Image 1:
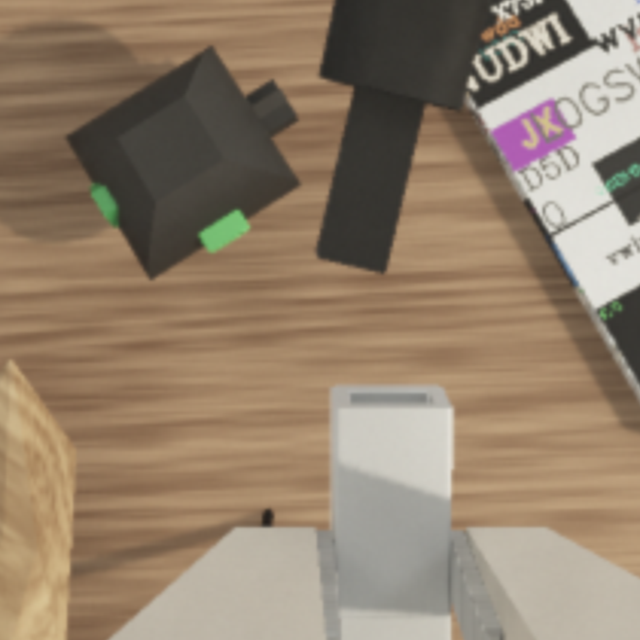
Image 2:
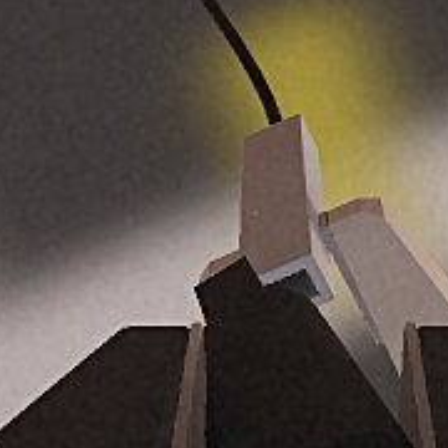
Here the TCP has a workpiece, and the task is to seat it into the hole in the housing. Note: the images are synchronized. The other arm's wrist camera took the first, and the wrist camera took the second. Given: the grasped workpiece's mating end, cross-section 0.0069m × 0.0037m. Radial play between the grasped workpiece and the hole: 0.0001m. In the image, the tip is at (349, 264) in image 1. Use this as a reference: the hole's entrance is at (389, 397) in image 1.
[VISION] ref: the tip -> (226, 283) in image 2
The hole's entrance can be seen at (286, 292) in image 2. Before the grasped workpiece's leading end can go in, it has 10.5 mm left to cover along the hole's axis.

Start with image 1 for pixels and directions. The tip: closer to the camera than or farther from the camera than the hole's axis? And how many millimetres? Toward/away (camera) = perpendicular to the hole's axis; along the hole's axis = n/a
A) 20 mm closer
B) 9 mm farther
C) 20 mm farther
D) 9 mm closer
B

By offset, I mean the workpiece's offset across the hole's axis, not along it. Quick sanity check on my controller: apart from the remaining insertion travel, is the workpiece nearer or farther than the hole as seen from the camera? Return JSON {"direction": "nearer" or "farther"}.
{"direction": "farther"}

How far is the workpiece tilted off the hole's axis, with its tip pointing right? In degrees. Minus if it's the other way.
-13

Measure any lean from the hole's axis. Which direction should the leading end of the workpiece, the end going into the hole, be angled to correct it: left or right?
right

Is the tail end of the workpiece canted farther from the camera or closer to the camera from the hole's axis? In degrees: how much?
farther, 3°
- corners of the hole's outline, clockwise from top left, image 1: (349, 391), (426, 391), (431, 403), (351, 403)
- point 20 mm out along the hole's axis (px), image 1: (390, 177)
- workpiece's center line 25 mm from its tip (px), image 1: (407, 19)
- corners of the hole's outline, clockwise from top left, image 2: (254, 291), (305, 269), (318, 294), (267, 315)
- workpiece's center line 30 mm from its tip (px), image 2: (281, 404)
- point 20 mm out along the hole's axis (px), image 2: (290, 383)
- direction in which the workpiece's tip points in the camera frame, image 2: [-0.23, -0.51, 0.83]
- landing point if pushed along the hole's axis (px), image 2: (229, 241)
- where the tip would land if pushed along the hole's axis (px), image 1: (349, 369)

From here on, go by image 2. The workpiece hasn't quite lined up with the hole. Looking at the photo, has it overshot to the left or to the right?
It has overshot to the left.

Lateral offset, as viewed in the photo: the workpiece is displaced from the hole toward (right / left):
Left
